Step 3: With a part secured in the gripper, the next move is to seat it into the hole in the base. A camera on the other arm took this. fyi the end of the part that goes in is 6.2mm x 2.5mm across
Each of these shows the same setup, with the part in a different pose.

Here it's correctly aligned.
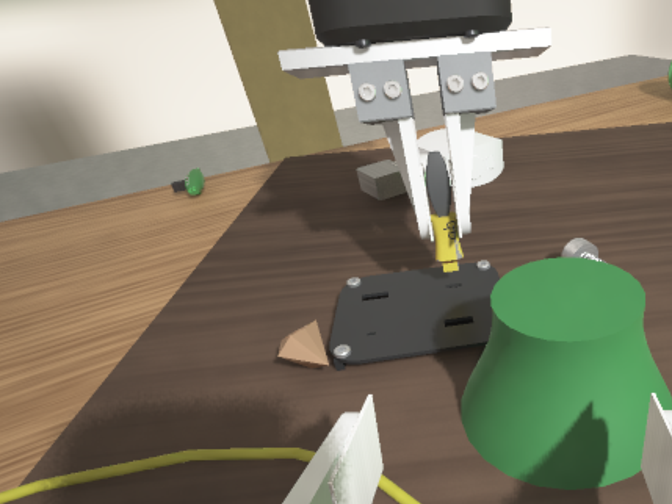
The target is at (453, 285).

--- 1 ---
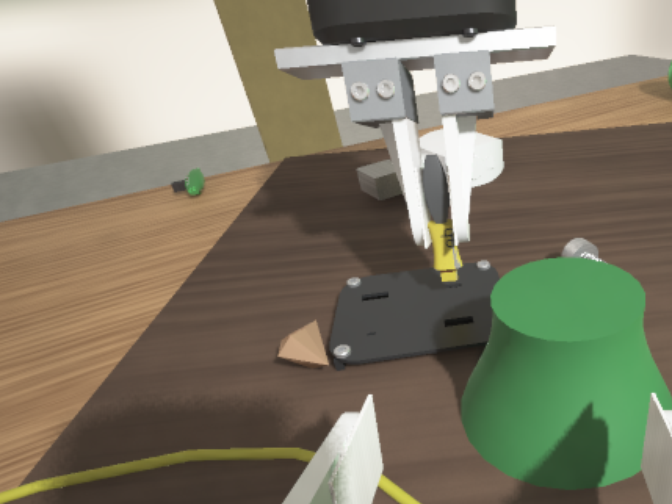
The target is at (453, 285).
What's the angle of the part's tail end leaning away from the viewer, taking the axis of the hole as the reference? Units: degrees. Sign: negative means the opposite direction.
+3

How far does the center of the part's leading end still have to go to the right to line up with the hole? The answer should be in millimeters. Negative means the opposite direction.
+1

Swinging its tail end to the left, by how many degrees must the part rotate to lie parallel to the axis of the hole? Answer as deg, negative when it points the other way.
0

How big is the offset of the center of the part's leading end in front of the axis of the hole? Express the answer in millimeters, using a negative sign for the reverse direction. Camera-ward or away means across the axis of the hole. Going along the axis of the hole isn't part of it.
+10

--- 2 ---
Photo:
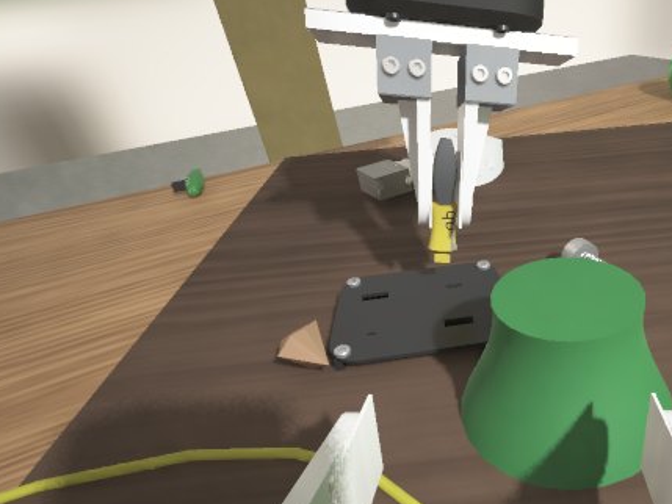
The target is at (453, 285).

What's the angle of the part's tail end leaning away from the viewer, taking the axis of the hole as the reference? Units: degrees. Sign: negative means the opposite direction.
+1

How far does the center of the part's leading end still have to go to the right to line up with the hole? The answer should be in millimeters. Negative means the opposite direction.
+3

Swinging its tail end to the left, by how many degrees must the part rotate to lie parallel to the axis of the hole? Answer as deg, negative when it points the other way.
+10

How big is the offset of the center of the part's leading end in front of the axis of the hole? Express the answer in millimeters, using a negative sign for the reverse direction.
0
